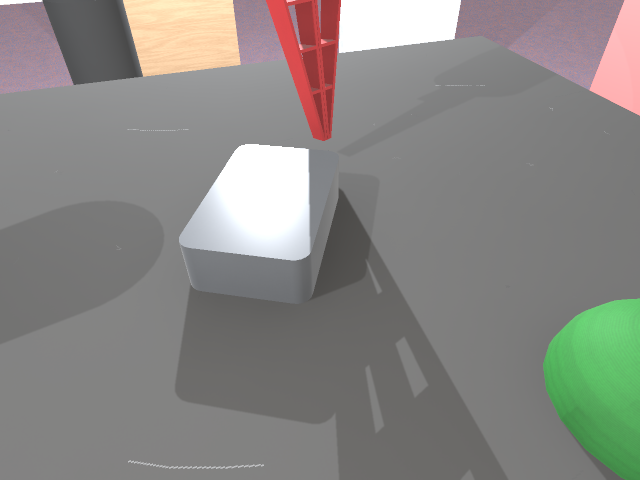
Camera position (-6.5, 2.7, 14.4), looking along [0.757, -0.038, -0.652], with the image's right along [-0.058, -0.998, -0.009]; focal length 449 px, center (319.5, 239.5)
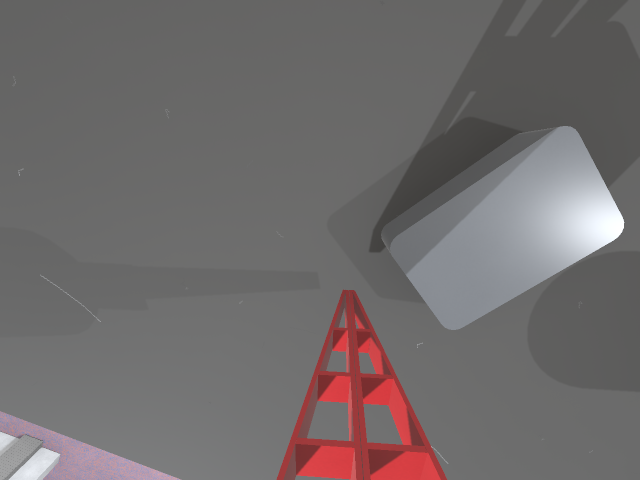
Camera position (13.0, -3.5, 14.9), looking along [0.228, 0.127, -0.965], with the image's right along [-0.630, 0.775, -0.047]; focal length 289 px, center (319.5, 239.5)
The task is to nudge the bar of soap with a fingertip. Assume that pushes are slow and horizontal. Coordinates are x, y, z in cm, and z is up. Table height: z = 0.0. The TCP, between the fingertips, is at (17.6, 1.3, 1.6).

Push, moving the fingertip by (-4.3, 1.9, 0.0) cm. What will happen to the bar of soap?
It slides along with almost no turn.

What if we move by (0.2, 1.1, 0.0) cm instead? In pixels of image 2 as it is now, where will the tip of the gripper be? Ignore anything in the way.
(362, 313)

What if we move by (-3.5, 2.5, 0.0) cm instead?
(435, 278)

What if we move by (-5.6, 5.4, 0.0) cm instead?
(509, 284)
